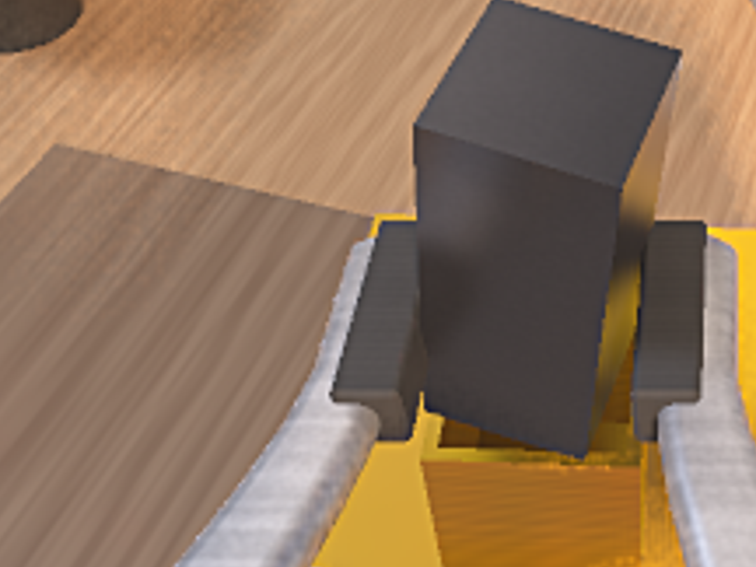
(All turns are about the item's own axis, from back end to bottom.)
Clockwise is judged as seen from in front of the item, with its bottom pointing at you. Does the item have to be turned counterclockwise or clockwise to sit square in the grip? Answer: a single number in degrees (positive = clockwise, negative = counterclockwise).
14
